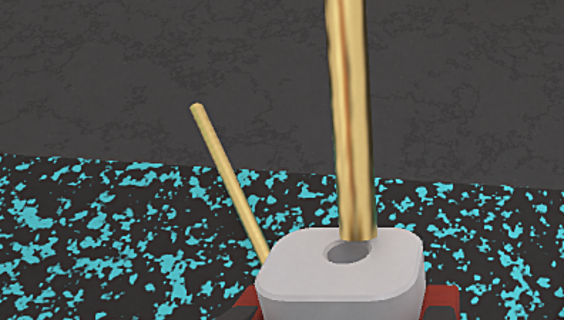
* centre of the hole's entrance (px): (347, 250)
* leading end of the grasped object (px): (358, 236)
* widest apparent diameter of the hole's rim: 42 px
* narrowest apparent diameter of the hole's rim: 22 px
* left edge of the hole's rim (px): (326, 253)
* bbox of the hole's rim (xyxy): [326, 239, 368, 262]
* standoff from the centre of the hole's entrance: 1.5 mm
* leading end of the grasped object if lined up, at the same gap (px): (346, 244)
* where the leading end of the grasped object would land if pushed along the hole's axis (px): (359, 242)
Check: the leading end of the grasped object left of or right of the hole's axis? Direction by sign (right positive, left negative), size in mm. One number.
2.9
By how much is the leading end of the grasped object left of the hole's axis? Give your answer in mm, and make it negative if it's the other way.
-2.9
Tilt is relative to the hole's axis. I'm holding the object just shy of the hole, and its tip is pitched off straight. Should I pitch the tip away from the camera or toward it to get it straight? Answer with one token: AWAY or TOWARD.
AWAY
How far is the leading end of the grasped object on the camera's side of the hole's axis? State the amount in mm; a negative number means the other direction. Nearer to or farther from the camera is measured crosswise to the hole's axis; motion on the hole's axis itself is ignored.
-2.8
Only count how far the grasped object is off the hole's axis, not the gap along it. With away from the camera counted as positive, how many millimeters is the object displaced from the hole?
2.8 mm
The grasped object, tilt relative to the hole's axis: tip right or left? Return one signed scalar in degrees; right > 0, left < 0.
-5
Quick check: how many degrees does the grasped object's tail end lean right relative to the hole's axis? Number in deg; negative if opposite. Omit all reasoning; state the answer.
5
